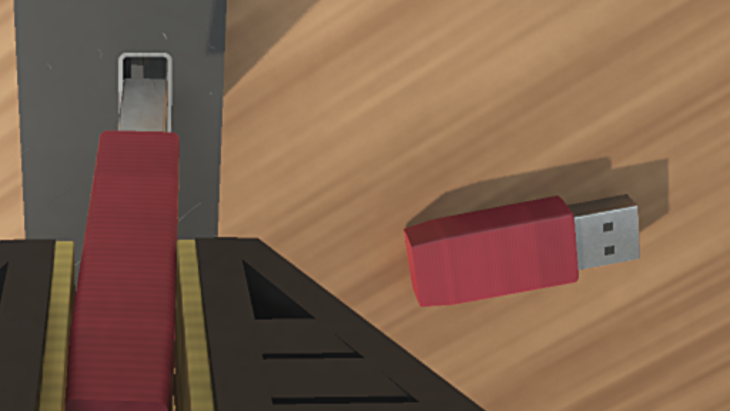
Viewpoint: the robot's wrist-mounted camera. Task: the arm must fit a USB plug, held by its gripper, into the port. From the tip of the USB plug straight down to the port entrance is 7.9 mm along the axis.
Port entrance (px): [145, 107]
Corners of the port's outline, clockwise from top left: [122, 56], [168, 56], [166, 157], [123, 156]
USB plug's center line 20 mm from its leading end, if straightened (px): [145, 236]
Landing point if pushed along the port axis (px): [146, 94]
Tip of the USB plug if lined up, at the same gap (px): [144, 141]
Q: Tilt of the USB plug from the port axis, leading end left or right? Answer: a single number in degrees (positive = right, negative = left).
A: 2
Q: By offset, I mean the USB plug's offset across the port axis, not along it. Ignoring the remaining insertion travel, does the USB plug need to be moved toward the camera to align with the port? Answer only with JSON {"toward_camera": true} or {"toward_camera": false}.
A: {"toward_camera": false}
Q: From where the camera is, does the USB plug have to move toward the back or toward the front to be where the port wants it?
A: back
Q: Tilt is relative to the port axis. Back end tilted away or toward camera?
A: away
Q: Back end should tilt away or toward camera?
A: toward
